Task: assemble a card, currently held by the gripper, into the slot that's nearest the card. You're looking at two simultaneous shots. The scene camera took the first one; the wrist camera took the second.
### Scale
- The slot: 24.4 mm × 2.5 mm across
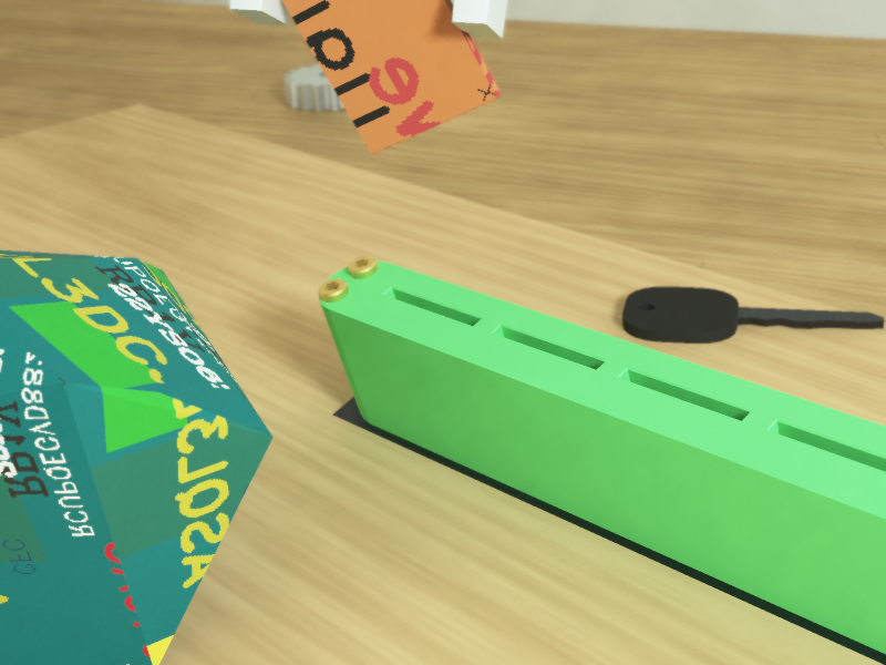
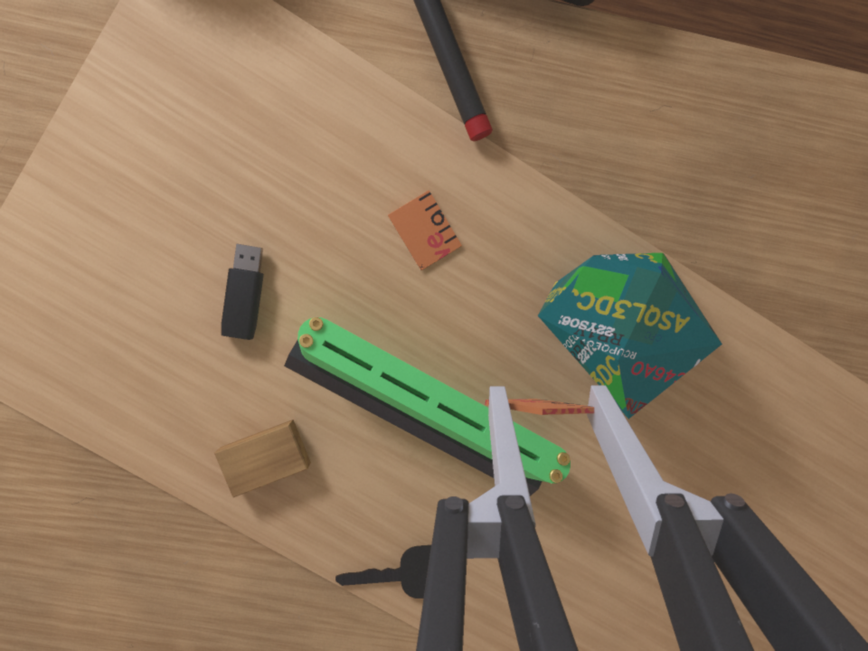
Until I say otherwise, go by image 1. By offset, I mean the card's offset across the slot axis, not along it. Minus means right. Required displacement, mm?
-9 mm
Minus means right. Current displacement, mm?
9 mm
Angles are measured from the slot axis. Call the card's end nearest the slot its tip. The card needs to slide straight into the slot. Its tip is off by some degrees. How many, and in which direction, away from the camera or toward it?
14 degrees, toward the camera.
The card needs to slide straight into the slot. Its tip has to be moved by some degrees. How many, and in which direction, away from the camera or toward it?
14 degrees, away from the camera.
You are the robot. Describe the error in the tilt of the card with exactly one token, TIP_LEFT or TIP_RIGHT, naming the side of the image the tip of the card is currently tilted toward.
TIP_RIGHT
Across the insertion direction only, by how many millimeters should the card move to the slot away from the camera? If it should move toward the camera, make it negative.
+2 mm
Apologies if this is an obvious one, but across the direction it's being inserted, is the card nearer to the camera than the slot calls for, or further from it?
nearer
